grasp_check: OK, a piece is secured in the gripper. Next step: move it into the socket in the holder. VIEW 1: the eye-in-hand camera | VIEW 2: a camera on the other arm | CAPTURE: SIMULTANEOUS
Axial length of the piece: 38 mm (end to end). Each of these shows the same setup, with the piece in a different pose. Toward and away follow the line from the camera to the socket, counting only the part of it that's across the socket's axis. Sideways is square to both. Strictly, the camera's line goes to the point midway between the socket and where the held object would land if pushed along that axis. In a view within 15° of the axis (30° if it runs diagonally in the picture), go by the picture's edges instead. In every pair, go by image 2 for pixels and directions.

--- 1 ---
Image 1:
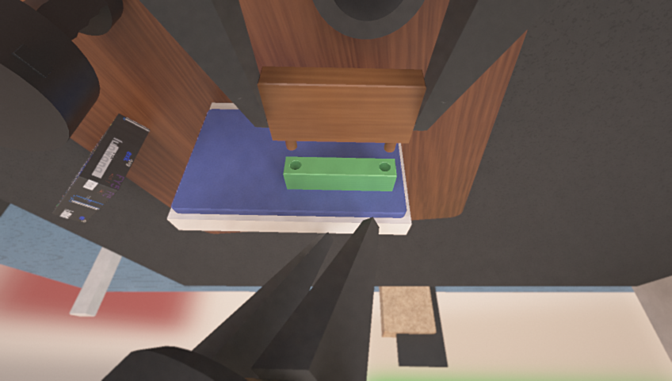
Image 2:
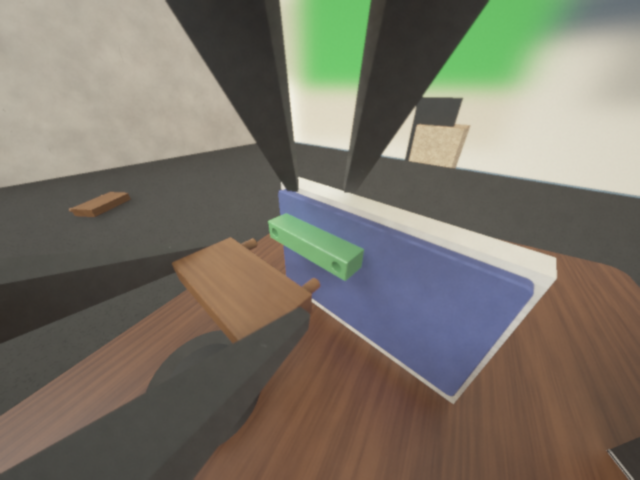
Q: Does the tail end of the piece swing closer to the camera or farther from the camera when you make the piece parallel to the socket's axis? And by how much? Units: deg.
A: 0°
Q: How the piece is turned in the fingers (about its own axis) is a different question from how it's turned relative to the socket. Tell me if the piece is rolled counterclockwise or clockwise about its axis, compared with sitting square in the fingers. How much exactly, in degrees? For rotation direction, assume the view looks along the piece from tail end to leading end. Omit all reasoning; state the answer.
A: 0°
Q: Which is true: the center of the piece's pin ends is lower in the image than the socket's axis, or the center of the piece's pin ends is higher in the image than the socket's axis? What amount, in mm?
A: 0 mm
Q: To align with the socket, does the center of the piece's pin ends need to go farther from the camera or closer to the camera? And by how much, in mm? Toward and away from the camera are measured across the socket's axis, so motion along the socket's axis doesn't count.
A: 0 mm
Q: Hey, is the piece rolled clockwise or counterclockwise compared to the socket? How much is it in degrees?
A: 0°
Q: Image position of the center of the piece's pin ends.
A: (282, 260)
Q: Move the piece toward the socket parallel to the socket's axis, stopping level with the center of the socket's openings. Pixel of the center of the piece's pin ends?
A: (302, 248)
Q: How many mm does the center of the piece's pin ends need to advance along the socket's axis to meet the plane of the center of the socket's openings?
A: 14 mm

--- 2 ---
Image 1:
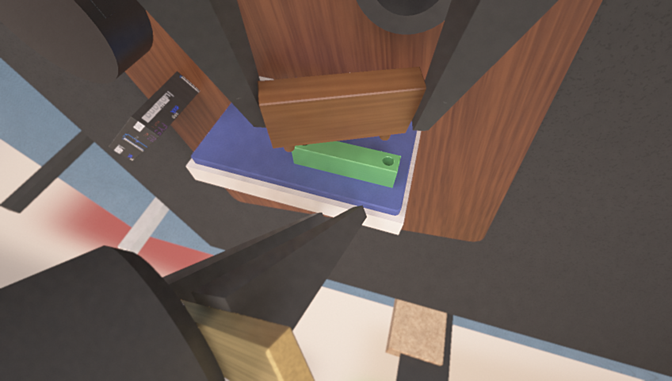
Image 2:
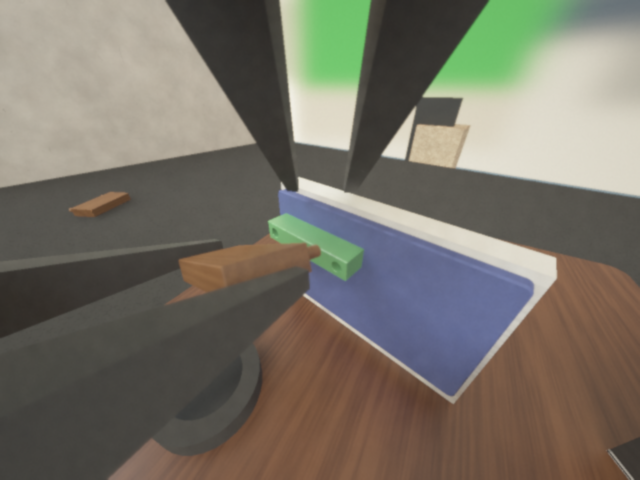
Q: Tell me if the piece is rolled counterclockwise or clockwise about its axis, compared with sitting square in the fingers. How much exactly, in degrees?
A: Counterclockwise, 11°
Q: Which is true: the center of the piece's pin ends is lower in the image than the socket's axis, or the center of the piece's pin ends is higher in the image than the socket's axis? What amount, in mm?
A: Higher, 3 mm
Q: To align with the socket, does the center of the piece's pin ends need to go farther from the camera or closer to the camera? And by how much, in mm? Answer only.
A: Farther, 6 mm
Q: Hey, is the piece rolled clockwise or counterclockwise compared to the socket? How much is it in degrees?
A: Counterclockwise, 27°
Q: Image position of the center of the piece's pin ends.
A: (285, 250)
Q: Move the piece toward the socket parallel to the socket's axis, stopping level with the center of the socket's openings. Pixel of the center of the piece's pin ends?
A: (305, 239)
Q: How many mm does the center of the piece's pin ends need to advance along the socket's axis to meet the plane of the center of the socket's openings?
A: 13 mm

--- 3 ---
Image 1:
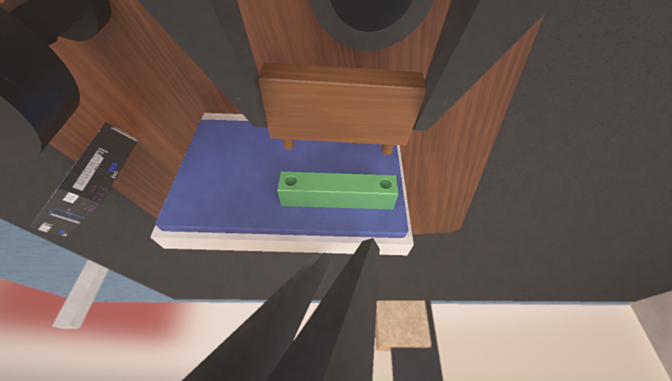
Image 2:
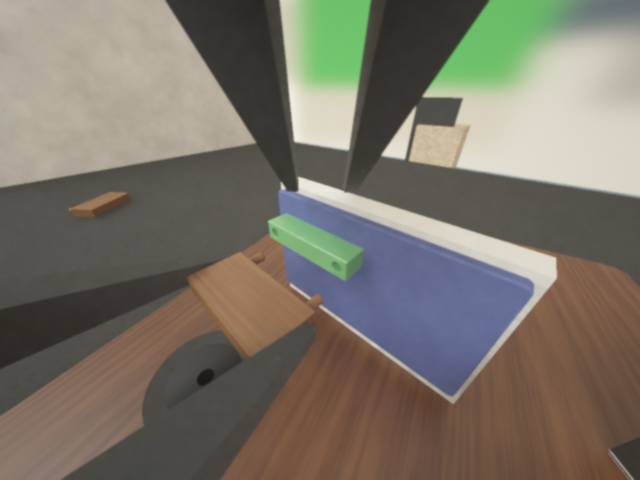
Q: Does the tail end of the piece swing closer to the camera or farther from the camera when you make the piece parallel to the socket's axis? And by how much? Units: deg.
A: Closer, 1°
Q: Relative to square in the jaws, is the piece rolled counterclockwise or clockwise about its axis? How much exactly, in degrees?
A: 0°
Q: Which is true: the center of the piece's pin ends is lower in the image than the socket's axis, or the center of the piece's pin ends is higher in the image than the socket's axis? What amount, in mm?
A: Lower, 8 mm
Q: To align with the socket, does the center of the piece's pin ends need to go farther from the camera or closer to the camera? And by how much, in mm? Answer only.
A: Closer, 7 mm
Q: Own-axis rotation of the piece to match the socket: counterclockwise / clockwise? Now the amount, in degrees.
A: 0°
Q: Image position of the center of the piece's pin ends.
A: (288, 275)
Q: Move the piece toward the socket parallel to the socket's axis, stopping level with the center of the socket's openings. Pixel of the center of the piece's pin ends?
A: (303, 264)
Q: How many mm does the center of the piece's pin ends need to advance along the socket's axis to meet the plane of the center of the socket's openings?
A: 11 mm

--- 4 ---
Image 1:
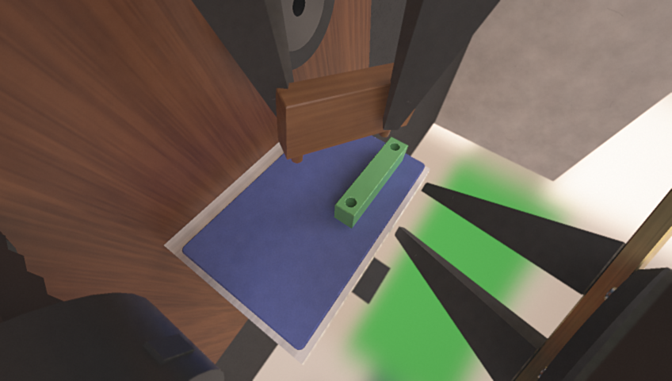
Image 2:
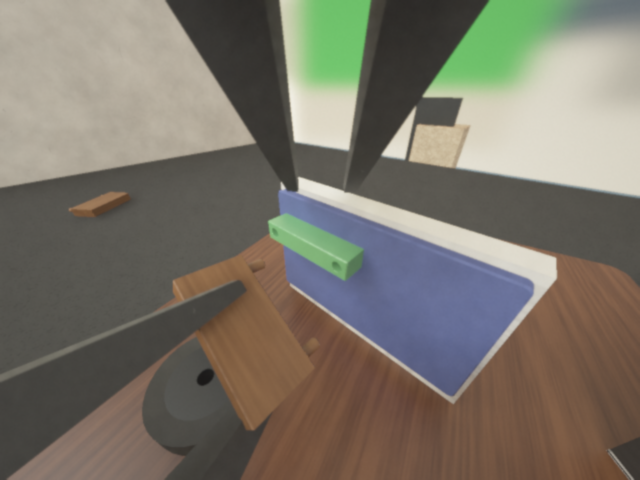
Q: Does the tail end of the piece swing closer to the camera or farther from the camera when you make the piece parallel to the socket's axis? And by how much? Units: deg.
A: Farther, 5°
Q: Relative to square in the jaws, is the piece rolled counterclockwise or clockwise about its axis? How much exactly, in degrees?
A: Counterclockwise, 26°
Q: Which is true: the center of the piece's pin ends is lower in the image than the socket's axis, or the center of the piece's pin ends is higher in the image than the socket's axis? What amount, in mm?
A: Lower, 18 mm
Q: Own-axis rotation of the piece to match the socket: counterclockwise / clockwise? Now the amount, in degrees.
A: Counterclockwise, 29°
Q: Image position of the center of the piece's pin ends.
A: (288, 300)
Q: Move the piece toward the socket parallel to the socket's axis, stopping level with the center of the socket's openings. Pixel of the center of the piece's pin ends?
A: (317, 278)
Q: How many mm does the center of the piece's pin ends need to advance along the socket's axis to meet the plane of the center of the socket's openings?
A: 21 mm
